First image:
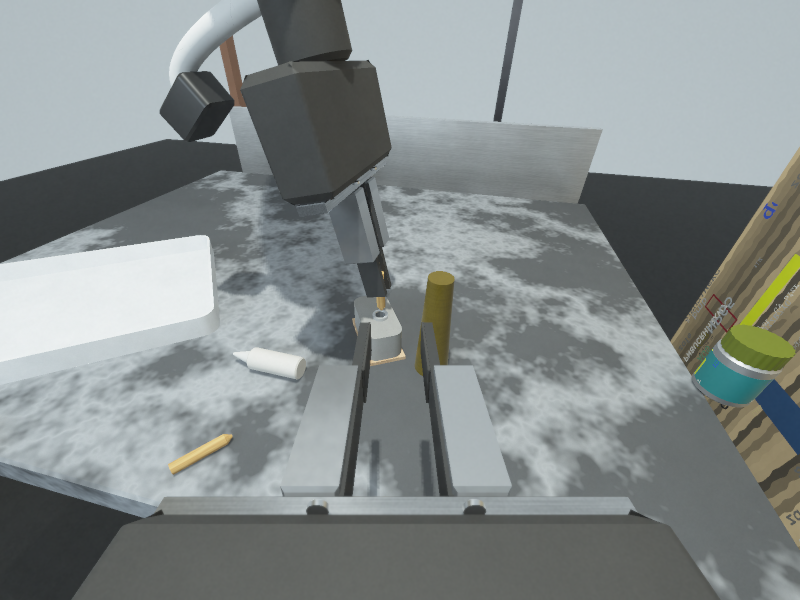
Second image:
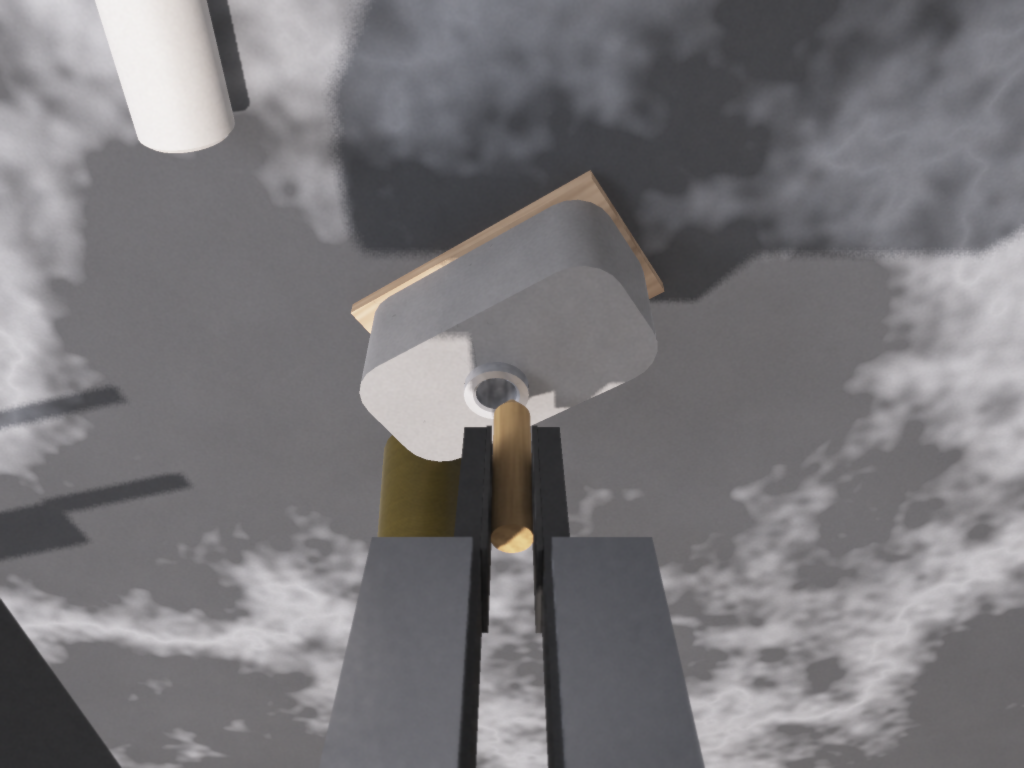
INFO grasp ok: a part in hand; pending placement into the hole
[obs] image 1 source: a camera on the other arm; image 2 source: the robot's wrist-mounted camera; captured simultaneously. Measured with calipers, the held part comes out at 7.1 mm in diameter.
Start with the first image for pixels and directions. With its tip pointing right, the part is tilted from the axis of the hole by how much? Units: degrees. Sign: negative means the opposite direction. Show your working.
Tip at (381, 310)
10 mm back along its center line: (380, 300)
If it were straight, that would be at (381, 300)
The difference has a component of 0.6 px left
At about 1.24 px/mm, that's 0.6 / 1.24 = 0.5 mm
Its back end leans asin(0.5 / 10) = 3° that way, so its tip points right
Answer: +3
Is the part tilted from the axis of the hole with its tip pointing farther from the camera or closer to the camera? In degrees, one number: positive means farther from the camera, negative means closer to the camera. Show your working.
Tip at (381, 310)
10 mm back along its center line: (380, 300)
If it were straight, that would be at (381, 300)
The difference has a component of 0.1 px farther from the camera
At about 0.72 px/mm, that's 0.1 / 0.72 = 0.1 mm
Its back end leans asin(0.1 / 10) = 1° that way, so its tip points closer to the camera
Answer: -1
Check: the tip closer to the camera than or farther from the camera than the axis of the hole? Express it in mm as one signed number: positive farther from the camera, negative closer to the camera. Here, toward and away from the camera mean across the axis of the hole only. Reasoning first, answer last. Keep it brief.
The first image: tip at (381, 310), hole at (380, 314)
The second image: tip at (512, 402), hole at (496, 395)
Let g be the gap along the axis, d the offset away from the first image's camera, and s the offset to the right in the first image
s ≈ 1.0 mm
In the first image it looks 3.3 mm out along the axis: 0.79 g + 0.61 d = 3.3
In the second image it looks 3.1 mm across the axis (right is positive): 0.94 d + 0.33 s = 3.1
Solving: g = 1.9 mm, d = 2.9 mm
Answer: +2.9
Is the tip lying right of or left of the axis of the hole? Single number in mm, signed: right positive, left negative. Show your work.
Tip at (381, 310), hole at (380, 314)
Gap along the axis ≈ 1.9 mm
Pushed straight in, it lands at (381, 311)
Its miss has a component of 1.2 px right
Scale that way ≈ 1.21 px/mm
Offset = 1.2 / 1.21 = 1.0 mm
Answer: +1.0
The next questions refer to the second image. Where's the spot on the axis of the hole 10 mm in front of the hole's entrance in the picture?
(495, 430)
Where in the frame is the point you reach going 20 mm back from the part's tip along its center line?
(512, 473)
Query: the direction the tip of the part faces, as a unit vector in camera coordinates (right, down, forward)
[0.00, -0.62, 0.78]
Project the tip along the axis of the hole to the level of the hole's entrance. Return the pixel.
(512, 395)
